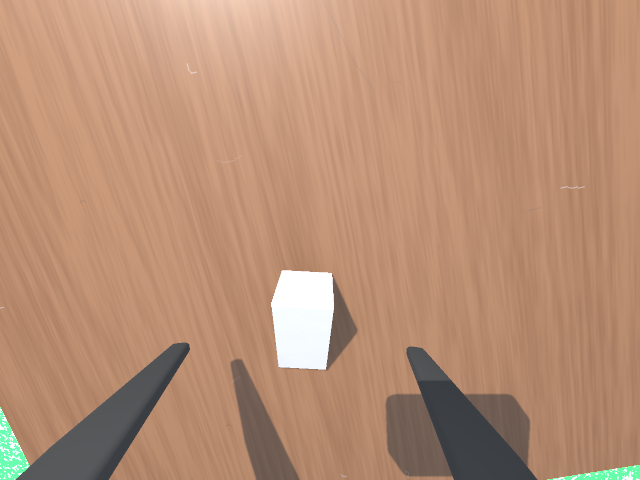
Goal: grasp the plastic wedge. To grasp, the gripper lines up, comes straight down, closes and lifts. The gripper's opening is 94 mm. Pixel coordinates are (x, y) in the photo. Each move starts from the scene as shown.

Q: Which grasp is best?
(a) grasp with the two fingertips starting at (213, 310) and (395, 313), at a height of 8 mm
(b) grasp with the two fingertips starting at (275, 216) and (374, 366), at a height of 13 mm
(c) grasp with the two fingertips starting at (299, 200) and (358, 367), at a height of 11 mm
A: (a)
